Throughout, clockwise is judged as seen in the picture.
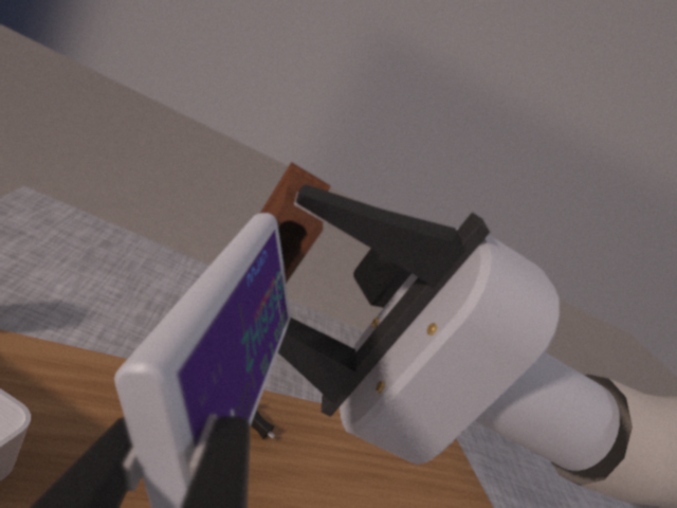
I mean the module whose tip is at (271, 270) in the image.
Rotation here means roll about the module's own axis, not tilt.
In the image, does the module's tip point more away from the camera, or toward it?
away
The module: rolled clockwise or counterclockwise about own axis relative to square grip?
counterclockwise
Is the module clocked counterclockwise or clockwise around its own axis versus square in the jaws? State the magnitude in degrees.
counterclockwise, 6°
